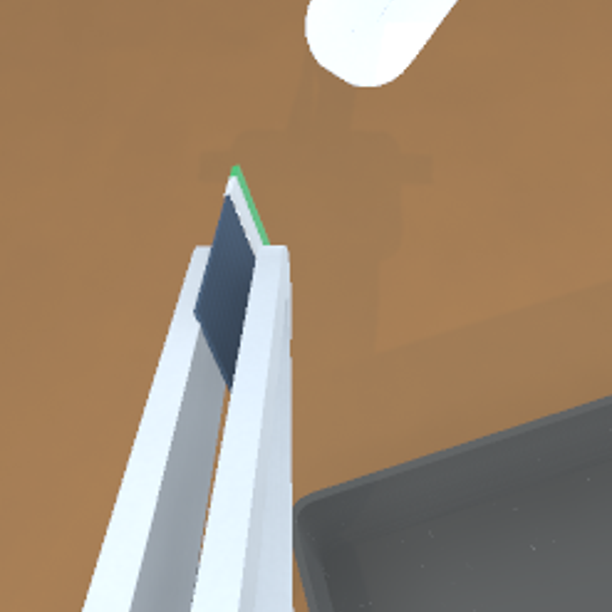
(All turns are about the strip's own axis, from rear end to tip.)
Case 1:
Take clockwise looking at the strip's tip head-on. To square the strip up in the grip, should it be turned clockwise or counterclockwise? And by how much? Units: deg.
15.7° counterclockwise

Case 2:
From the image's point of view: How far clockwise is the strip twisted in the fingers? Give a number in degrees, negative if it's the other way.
-15.7

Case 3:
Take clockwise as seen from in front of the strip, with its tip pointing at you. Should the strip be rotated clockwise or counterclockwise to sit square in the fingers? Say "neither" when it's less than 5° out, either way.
counterclockwise
